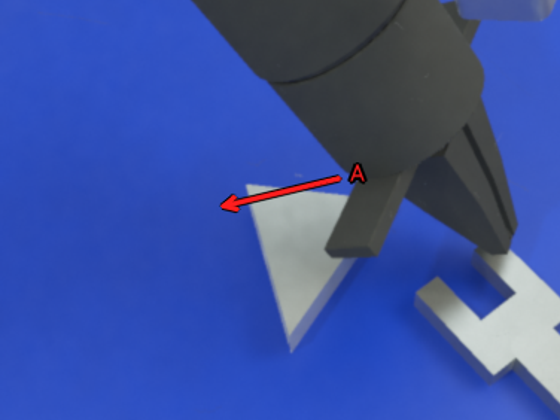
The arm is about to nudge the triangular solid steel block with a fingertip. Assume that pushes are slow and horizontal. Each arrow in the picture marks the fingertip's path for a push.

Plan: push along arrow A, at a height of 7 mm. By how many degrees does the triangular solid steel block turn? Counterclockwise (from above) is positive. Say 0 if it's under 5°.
17
